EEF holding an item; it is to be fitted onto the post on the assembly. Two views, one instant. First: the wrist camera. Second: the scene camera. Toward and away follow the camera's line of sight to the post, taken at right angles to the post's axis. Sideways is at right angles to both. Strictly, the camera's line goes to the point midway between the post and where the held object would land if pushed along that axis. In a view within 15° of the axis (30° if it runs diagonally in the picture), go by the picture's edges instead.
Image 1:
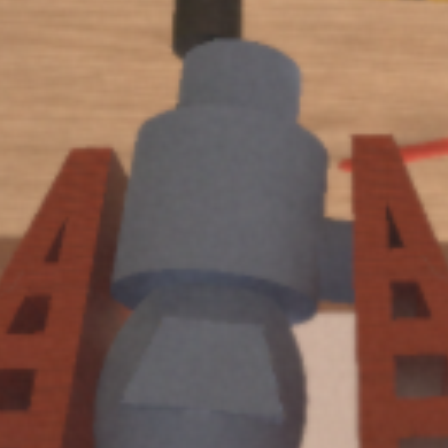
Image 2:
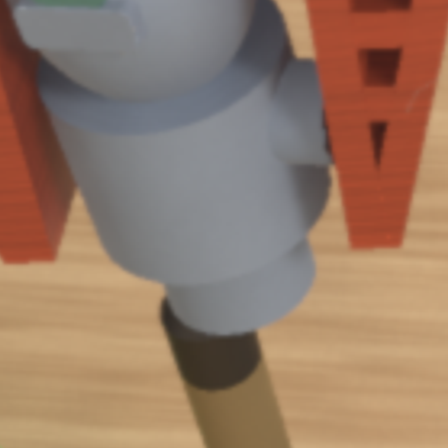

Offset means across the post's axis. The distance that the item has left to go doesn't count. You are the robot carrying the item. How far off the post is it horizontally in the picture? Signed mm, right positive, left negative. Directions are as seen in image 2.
+3.6 mm

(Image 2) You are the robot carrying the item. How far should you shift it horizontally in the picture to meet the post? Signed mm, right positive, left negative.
-3.6 mm

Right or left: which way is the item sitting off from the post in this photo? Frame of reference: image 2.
right

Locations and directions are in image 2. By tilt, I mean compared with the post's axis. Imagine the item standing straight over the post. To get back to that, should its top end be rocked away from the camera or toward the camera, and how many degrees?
Toward the camera, 7 degrees.

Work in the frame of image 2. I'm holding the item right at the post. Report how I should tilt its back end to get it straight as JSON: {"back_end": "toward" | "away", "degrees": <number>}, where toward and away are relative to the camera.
{"back_end": "toward", "degrees": 7}

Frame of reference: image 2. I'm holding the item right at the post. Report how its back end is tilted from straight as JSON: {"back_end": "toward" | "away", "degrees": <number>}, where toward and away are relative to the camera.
{"back_end": "away", "degrees": 7}

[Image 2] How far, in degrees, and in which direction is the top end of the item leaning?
2° to the left

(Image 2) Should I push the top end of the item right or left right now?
Right

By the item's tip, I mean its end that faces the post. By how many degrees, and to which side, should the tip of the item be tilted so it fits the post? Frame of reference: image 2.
2° to the left
